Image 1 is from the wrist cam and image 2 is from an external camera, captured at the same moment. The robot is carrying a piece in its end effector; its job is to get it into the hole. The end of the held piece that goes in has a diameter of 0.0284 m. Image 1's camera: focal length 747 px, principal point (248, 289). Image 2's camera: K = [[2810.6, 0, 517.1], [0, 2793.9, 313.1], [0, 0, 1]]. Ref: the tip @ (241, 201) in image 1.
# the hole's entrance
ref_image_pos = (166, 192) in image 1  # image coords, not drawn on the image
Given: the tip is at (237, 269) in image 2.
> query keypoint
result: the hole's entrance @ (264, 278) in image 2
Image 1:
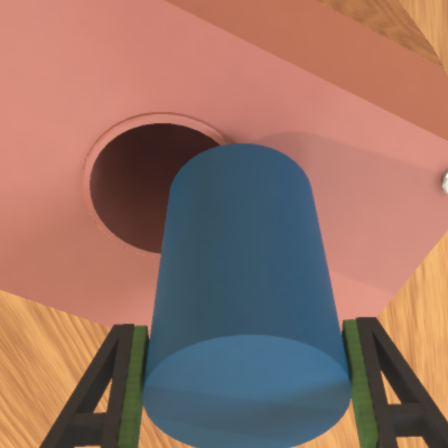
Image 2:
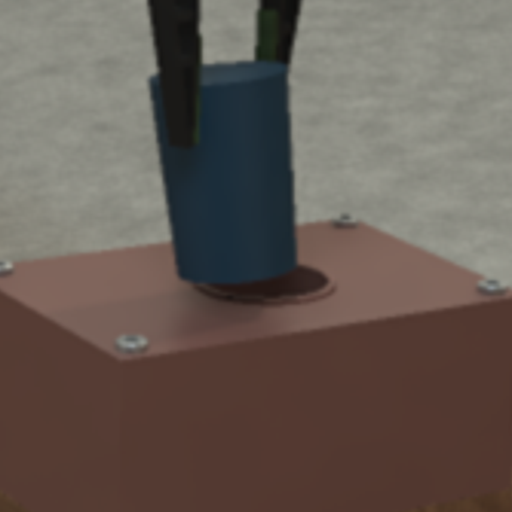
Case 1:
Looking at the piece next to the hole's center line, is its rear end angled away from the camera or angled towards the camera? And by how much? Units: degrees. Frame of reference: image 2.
away, 4°

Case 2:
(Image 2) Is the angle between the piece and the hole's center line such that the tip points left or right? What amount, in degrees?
right, 7°

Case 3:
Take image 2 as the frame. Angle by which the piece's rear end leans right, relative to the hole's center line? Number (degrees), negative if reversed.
-7

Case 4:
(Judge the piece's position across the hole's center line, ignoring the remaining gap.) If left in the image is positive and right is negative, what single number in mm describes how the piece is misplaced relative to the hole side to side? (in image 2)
+5.9 mm

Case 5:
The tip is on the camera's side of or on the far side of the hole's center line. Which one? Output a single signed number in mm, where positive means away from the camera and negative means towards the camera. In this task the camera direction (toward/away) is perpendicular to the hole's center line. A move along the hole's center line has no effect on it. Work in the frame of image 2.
-12.9

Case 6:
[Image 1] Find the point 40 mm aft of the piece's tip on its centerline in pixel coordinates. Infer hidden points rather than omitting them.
(246, 379)

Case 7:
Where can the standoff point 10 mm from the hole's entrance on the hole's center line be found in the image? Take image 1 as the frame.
(163, 222)

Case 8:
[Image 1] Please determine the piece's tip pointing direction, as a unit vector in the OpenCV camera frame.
[-0.03, -0.74, 0.68]

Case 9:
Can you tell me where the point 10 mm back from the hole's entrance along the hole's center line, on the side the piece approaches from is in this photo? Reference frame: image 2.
(265, 235)

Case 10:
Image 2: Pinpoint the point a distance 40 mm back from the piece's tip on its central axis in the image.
(219, 90)

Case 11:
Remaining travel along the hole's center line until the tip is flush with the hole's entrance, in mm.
5.8 mm

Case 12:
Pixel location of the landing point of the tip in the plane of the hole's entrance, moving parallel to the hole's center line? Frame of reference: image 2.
(236, 294)

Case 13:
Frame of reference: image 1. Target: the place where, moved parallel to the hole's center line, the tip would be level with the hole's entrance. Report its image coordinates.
(240, 185)
